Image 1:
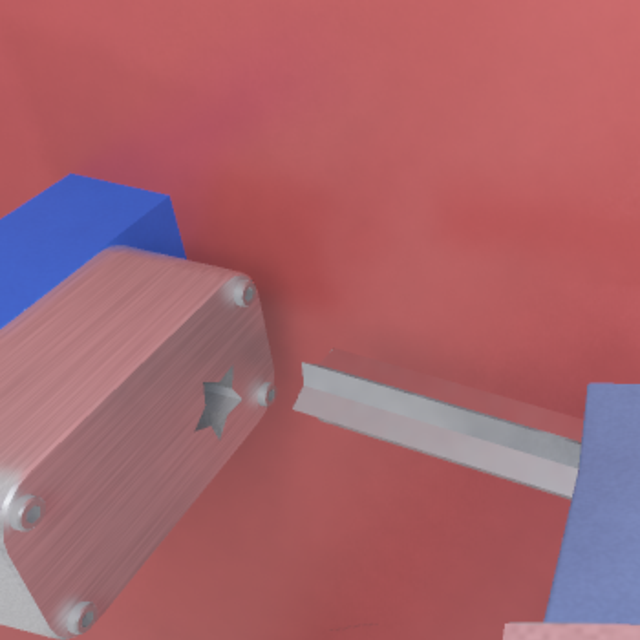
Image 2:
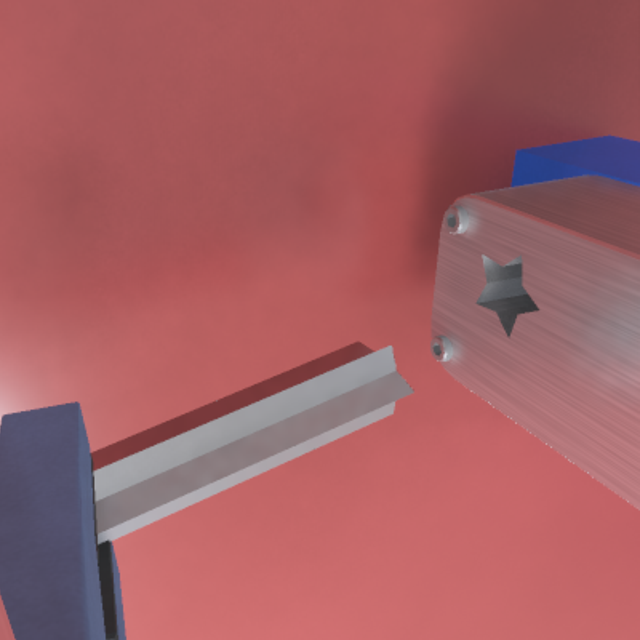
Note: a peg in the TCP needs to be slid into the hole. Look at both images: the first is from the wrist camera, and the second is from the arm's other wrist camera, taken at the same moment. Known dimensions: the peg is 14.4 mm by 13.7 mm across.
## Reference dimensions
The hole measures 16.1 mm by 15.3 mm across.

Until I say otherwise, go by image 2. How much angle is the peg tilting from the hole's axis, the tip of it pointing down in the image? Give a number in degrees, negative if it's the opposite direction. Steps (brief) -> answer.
Tip at [384, 373]
50 mm back along its center line: [139, 480]
If it were straight, that would be at [117, 426]
The difference has a component of 55.4 px down in the image
At about 6.04 px/mm, that's 55.4 / 6.04 = 9.2 mm
Its tail end leans asin(9.2 / 50) = 11° that way, so its tip points up in the image
Answer: -11
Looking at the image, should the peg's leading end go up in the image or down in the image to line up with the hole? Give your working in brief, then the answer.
Tip at [384, 373], hole at [504, 292]
Gap along the axis ≈ 22.3 mm
Pushed straight in, it lands at [496, 352]
Its miss has a component of 57.2 px down in the image
Scale that way ≈ 5.56 px/mm
Offset = 57.2 / 5.56 = 10.3 mm
Answer: Up
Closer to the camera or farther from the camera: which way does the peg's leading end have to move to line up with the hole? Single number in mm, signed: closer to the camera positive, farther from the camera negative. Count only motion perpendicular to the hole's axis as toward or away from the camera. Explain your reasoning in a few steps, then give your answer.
Image 2: tip at [384, 373], hole at [504, 292]
Image 1: tip at [316, 384], hole at [219, 403]
Let g be the gap along the axis, d the offset away from image 2's camera, and s the offset downward in image 2
s ≈ 10.3 mm
In image 2 it looks 21.2 mm out along the axis: 0.8 g + 0.61 d - 0.02 s = 21.2
In image 1 it looks -7.9 mm across the axis (down is positive): -0.98 d - 0.17 s = -7.9
Solving: g = 22.0 mm, d = 6.3 mm
Answer: +6.3
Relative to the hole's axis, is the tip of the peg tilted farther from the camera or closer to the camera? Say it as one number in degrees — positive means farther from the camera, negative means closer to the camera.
+6
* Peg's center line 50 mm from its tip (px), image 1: [553, 455]
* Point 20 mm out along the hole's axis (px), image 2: [402, 311]
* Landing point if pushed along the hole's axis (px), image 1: [206, 357]
